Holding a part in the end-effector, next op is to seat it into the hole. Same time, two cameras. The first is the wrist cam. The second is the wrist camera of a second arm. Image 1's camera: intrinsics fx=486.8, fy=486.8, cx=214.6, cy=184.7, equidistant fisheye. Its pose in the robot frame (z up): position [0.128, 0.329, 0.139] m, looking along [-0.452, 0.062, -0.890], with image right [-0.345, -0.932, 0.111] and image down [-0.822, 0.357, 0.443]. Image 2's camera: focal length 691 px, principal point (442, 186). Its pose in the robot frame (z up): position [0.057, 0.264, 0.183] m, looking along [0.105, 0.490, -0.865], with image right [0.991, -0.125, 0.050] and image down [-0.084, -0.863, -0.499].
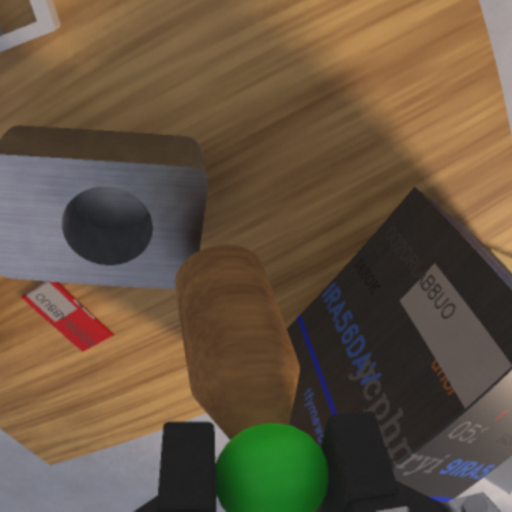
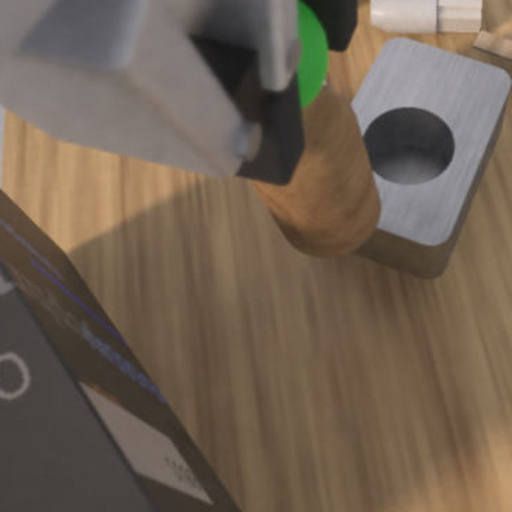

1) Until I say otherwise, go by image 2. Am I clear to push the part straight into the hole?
Not yet. Tilt the part's tail end 6° to the right, pivoting on its leading end. Shift the part 21 mm to the right and 25 mm further from the camera. Then slide it straight in.
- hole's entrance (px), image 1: (107, 227)
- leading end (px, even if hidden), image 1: (219, 278)
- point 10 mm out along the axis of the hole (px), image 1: (103, 247)
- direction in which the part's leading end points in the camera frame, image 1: [-0.16, -0.52, 0.84]
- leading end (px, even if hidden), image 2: (330, 211)
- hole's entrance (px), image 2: (408, 144)
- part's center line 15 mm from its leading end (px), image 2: (317, 181)
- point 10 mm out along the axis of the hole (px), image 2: (408, 123)
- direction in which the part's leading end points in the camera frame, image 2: [0.05, 0.47, 0.88]
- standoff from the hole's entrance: 11 mm
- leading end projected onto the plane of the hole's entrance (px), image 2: (334, 230)
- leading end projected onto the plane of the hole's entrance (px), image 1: (215, 256)
